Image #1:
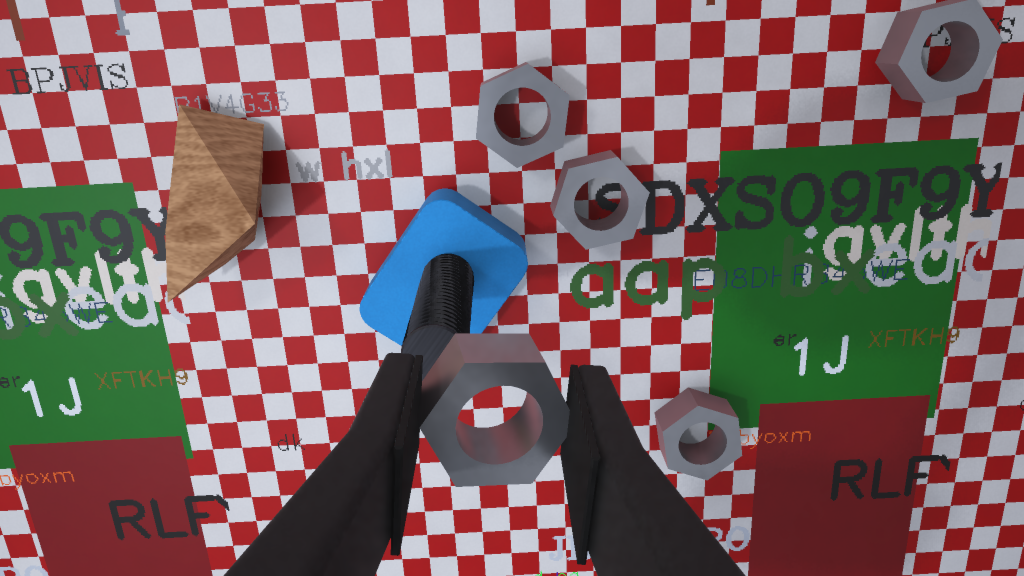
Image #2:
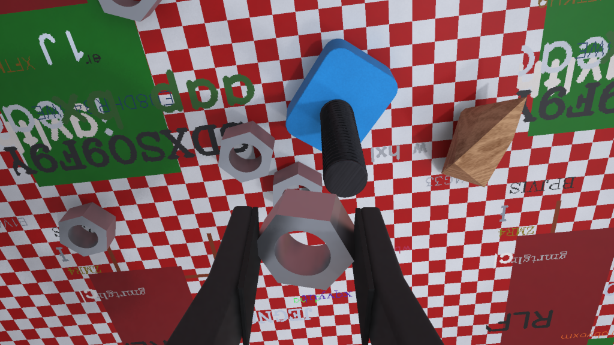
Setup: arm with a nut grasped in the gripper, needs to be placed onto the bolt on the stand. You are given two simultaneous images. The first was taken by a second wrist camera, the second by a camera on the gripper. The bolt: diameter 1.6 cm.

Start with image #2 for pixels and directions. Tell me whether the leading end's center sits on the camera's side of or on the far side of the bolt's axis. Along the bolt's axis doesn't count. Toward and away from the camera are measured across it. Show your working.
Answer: Image #2: leading end at [310, 225], bolt at [345, 180]
Image #1: leading end at [487, 391], bolt at [433, 356]
Let g be the gap along the axis, d the offset away from image #2's camera, and s the offset to the right in image #2
s ≈ -12.5 mm
In image #2 it looks 12.5 mm out along the axis: 0.53 g + 0.85 d + 0.06 s = 12.5
In image #1 it looks 5.1 mm out along the axis: 0.42 g - 0.89 d + 0.19 s = 5.1
Solving: g = 21.9 mm, d = 1.9 mm
Answer: Far side
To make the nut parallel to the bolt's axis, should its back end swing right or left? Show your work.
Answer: Leading end at [310, 225]
10 mm back along its center line: [304, 245]
If it were straight, that would be at [310, 246]
The difference has a component of 6.1 px left
At about 3.42 px/mm, that's 6.1 / 3.42 = 1.8 mm
Its back end leans asin(1.8 / 10) = 10° that way, so its leading end points right
Answer: Right
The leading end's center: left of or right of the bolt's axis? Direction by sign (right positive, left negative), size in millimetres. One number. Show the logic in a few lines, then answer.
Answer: Leading end at [310, 225], bolt at [345, 180]
Gap along the axis ≈ 21.9 mm
Pushed straight on, it lands at [310, 187]
Its miss has a component of 35.6 px left
Scale that way ≈ 2.84 px/mm
Offset = 35.6 / 2.84 = 12.5 mm
Answer: -12.5
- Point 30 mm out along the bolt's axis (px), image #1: [421, 421]
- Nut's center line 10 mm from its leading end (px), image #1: [496, 416]
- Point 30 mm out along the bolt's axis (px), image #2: [353, 234]
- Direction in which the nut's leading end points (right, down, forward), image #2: [0.18, -0.50, 0.84]
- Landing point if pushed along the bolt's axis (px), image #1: [488, 347]
